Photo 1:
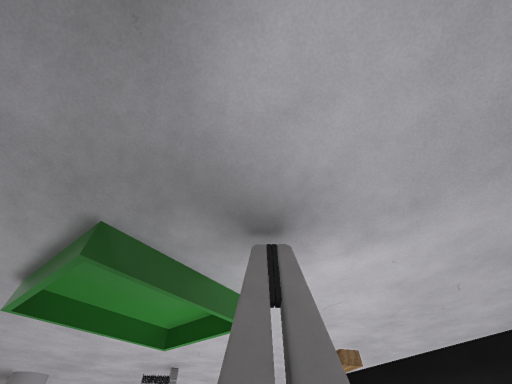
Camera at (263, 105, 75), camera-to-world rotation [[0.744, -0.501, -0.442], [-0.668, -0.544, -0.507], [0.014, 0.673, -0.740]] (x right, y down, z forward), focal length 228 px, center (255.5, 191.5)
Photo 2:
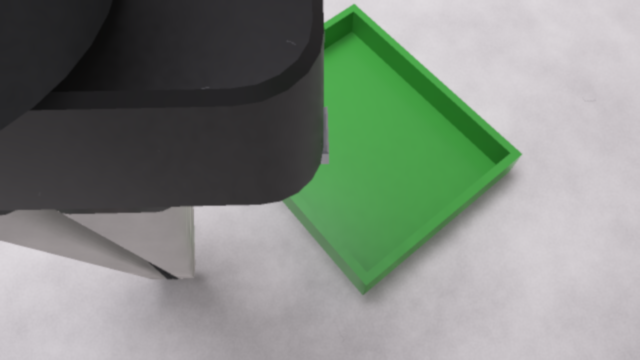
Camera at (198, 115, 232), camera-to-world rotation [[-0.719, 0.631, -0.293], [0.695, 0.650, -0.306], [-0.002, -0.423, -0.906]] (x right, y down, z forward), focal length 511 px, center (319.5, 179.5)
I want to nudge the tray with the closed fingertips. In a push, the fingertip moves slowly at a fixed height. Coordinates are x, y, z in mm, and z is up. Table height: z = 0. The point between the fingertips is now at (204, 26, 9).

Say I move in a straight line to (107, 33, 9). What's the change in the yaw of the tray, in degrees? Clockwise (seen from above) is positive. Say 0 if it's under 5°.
0
